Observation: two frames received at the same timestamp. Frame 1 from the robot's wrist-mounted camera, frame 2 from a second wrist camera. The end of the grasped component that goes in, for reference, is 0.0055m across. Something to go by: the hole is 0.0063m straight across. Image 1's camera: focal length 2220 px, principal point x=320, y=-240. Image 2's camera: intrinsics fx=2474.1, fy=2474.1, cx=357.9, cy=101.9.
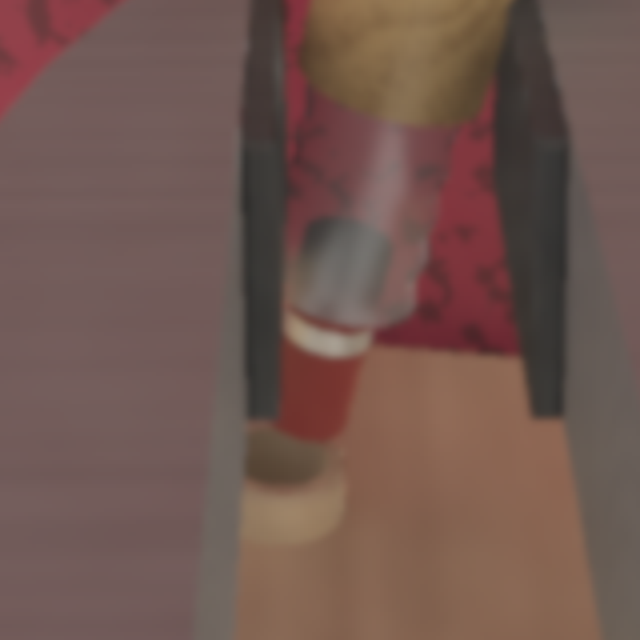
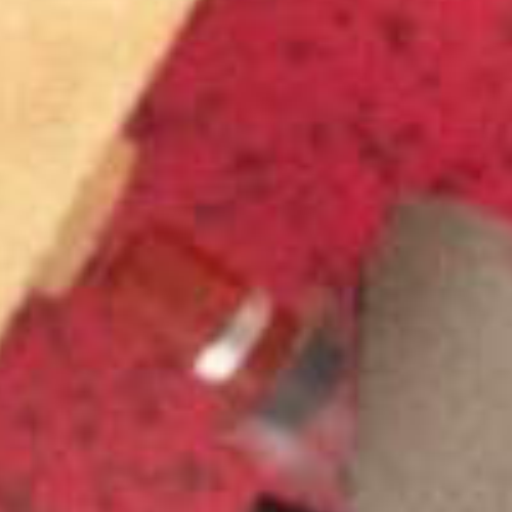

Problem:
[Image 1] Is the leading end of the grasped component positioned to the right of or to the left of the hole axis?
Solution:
right

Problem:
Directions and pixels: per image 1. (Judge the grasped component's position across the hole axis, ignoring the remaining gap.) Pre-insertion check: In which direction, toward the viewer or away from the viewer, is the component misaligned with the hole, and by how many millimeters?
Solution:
Away from the viewer, 1.4 mm

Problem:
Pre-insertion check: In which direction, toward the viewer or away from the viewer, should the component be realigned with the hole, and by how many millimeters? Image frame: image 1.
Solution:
Toward the viewer, 1.4 mm

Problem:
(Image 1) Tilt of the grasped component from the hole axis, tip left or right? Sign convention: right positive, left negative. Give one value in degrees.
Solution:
-7.4

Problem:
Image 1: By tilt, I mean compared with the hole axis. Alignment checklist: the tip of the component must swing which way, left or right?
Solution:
right

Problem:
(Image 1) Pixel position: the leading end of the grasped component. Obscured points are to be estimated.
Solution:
x=303, y=416

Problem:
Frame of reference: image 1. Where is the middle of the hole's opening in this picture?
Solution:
x=277, y=456

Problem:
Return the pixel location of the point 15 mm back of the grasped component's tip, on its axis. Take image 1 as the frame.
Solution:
x=358, y=203

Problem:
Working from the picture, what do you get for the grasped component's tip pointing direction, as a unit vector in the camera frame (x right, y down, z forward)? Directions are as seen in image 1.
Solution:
[-0.22, 0.94, 0.27]

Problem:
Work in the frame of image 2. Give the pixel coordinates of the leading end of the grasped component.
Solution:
x=124, y=256

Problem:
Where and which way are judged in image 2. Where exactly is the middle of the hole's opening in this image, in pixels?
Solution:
x=99, y=224

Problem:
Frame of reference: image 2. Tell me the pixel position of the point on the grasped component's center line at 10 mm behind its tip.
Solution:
x=278, y=366

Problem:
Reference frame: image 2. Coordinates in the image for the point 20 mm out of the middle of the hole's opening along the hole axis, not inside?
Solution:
x=436, y=407

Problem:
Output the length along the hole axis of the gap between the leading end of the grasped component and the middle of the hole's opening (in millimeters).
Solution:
2.1

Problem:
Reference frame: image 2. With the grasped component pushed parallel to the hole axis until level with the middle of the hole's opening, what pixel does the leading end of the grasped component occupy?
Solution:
x=89, y=237

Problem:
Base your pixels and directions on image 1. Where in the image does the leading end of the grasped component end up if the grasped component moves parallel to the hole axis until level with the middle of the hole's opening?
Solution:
x=300, y=445
